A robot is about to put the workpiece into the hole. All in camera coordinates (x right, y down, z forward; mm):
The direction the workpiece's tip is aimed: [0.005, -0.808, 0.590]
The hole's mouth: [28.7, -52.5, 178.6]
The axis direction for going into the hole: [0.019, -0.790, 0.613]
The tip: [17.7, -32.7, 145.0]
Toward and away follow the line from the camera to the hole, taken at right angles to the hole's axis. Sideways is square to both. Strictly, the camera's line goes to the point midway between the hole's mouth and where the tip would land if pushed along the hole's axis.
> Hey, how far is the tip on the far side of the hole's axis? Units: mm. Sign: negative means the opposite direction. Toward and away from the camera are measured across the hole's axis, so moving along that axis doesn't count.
-16.2
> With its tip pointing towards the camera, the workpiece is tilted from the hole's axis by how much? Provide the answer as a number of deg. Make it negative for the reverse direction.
1.8
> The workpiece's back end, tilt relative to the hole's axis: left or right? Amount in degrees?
0.5° right
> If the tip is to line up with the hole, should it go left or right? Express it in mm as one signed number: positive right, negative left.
7.2
